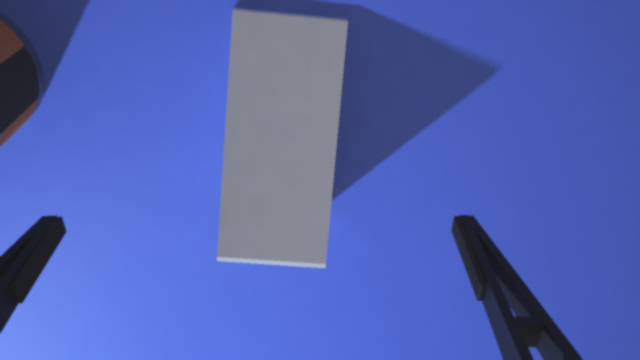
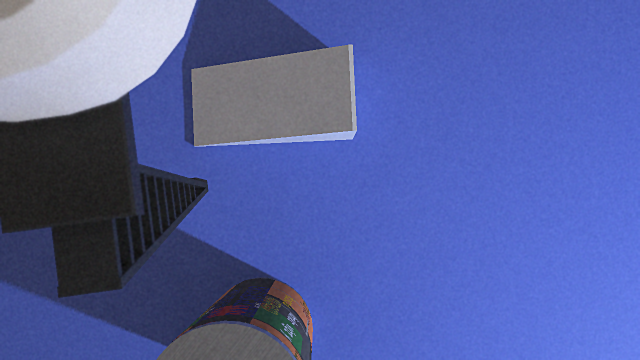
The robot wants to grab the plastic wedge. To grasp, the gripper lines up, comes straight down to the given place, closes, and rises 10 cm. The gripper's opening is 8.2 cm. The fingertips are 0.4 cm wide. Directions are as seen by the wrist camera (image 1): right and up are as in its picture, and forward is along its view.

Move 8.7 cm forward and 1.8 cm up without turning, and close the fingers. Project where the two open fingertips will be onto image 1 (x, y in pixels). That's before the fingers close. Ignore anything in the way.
(176, 157) and (396, 157)

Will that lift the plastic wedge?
Yes
